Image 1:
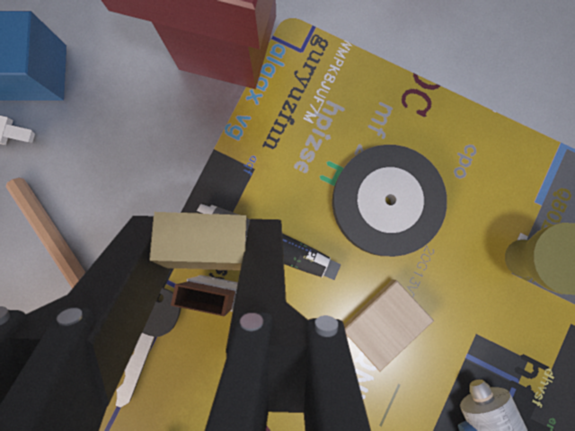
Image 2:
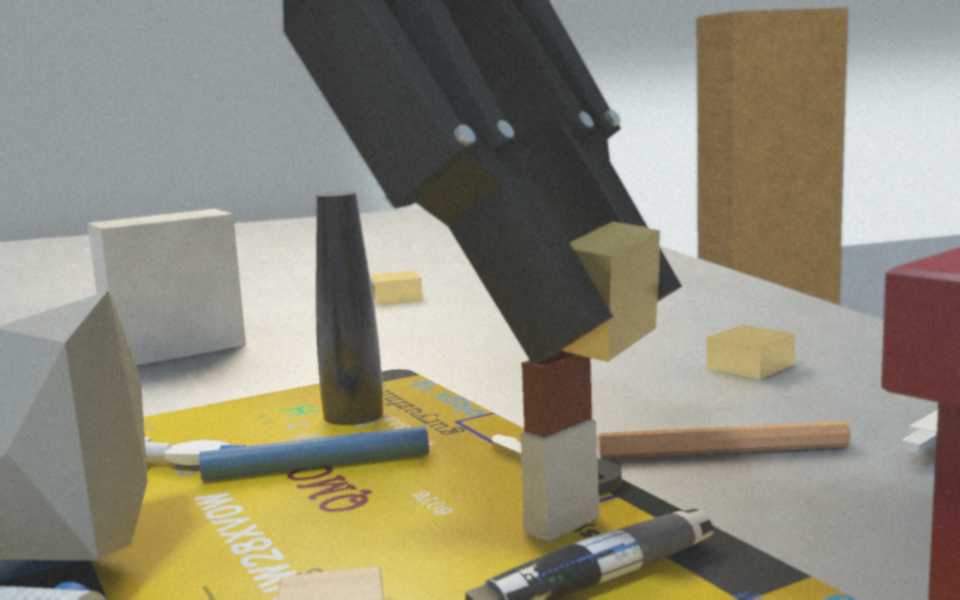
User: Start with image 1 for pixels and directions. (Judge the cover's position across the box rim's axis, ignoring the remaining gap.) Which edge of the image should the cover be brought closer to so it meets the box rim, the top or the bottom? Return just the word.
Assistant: bottom
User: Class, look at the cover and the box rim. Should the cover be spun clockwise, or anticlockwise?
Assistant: clockwise
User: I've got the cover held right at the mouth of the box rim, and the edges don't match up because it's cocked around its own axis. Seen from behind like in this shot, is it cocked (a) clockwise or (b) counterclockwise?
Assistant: b
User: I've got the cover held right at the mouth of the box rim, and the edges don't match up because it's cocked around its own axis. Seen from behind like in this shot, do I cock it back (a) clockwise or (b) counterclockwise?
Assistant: a
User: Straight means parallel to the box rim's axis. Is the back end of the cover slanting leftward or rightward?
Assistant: It slants rightward.
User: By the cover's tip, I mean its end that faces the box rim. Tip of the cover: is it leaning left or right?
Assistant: Left.
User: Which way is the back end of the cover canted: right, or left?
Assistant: It's canted right.
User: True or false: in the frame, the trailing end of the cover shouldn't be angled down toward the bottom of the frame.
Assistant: False
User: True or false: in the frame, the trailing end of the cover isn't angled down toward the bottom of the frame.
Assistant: True
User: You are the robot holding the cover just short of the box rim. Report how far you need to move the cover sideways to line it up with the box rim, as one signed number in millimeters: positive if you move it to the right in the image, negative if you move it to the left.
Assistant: -4 mm
